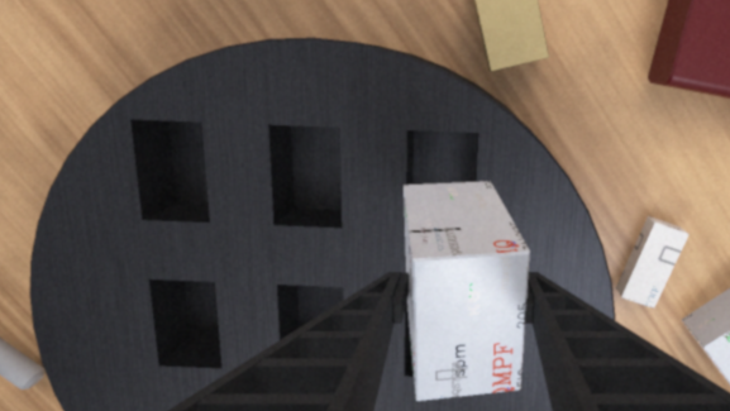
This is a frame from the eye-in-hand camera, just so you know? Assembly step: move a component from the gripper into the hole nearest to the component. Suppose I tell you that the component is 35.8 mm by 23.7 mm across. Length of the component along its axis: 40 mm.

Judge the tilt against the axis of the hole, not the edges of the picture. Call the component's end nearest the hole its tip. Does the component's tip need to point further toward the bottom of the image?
Yes
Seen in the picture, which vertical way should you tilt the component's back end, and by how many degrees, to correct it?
Up, 8°
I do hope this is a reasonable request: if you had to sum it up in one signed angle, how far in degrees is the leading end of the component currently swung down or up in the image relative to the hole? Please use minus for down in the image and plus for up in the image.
+8°
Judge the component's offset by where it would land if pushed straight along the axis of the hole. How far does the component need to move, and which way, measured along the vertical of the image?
6.7 mm toward the top
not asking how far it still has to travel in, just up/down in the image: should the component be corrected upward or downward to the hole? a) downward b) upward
b
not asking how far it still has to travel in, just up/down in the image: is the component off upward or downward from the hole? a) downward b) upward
a
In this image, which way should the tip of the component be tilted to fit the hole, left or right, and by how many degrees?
Right, 10 degrees
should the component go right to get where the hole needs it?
no
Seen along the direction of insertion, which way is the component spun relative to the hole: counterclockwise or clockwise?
It's spun counterclockwise.
